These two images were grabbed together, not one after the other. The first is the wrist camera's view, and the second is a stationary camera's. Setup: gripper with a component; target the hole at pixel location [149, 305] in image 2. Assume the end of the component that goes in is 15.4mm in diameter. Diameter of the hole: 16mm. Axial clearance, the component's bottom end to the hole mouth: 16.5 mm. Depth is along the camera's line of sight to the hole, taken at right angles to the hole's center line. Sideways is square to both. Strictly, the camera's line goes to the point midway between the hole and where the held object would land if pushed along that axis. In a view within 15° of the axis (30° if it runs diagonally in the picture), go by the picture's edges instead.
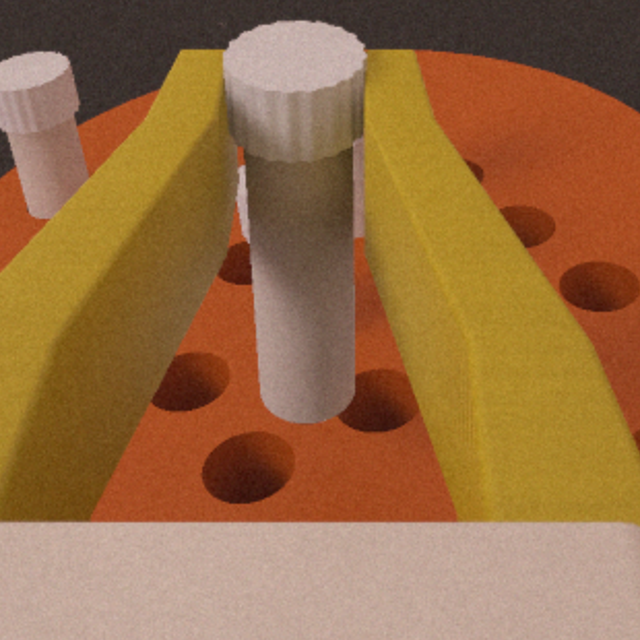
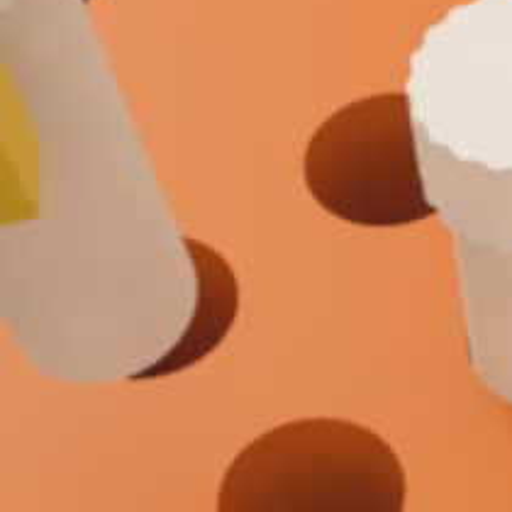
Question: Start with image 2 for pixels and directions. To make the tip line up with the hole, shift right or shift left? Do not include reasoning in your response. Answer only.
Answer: right

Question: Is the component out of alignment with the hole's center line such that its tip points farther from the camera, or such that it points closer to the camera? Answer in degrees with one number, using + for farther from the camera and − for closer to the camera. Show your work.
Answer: If it were straight, the component would be seen about 38° from end-on
It's seen about 34° from end-on
Its back end leans 38 - 34 = 4° closer to the camera, so its tip points farther from the camera
Answer: 4

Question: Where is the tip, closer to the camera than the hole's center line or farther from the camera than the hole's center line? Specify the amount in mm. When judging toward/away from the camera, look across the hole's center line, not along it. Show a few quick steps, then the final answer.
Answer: Image 2: tip at [106, 306], hole at [149, 305]
Image 1: tip at [308, 390], hole at [248, 466]
Let g be the gap along the axis, d the offset away from image 2's camera, and s the offset to the right in image 2
s ≈ -3.4 mm
In image 2 it looks 0.9 mm out along the axis: 0.61 g + 0.79 d + 0.01 s = 0.9
In image 1 it looks 11.6 mm across the axis (right is positive): -1.0 d + 0.03 s = 11.6
Solving: g = 16.7 mm, d = -11.7 mm
Answer: 11.7 mm closer

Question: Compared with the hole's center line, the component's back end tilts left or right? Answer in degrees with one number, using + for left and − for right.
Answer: 5

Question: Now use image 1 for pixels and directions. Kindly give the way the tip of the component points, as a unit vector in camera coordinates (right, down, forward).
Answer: [0.00, 0.86, 0.51]

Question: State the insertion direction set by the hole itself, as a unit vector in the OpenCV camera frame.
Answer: [0.10, 0.89, 0.45]

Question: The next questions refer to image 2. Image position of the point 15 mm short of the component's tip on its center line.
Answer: [61, 210]

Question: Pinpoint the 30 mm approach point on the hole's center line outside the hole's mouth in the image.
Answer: [89, 88]

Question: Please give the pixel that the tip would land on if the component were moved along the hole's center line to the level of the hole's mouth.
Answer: [139, 420]

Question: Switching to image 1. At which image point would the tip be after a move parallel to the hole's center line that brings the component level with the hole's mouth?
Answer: [320, 465]
